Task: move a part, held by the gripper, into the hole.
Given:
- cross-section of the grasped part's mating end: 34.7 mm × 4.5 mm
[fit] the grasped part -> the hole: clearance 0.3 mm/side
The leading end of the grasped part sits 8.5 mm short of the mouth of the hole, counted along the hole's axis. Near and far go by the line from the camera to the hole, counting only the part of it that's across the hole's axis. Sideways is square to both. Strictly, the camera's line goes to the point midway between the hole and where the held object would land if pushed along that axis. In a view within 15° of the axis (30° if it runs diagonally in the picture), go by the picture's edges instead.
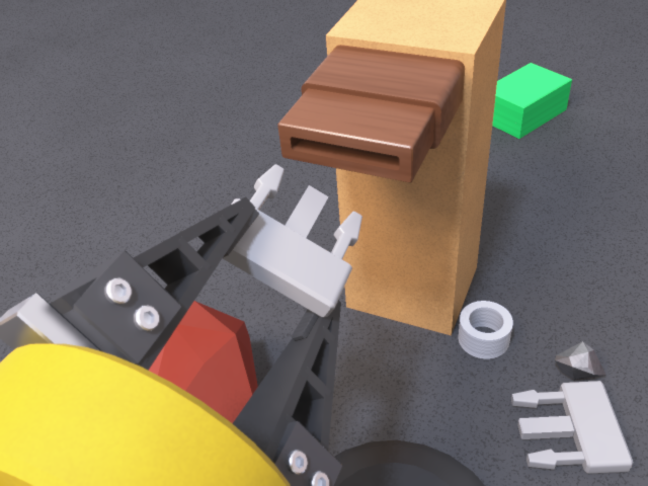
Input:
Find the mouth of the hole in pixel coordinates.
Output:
(343, 153)

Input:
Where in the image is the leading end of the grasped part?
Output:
(316, 194)

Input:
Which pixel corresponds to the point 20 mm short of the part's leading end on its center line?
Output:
(293, 235)

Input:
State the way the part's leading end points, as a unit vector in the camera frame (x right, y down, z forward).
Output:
[0.33, -0.64, 0.70]

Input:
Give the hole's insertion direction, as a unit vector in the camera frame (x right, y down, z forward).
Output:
[0.40, -0.64, 0.66]

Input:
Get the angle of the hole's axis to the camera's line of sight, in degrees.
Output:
42

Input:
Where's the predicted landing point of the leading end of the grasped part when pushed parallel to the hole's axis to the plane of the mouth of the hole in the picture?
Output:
(327, 178)

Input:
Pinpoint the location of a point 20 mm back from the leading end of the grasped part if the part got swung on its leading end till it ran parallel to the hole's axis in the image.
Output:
(288, 235)

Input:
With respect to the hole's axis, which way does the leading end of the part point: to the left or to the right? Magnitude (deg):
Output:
3° left

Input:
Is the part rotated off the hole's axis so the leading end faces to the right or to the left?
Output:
Left

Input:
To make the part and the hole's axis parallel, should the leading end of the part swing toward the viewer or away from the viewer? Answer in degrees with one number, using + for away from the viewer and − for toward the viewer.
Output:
-4

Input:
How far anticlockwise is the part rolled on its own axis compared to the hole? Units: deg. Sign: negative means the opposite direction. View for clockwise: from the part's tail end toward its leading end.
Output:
-29

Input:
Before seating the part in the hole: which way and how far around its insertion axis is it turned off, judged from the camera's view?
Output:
clockwise 29°

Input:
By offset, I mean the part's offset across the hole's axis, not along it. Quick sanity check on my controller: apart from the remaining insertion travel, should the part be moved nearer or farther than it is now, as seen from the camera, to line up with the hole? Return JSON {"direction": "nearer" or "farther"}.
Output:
{"direction": "nearer"}

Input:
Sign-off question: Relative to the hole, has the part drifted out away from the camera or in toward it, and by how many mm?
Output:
Out away from the camera, 13 mm

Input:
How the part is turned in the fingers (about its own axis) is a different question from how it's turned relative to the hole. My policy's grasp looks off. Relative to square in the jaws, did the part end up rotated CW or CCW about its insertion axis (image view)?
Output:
CCW

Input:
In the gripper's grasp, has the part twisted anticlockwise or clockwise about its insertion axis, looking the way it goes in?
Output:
Anticlockwise
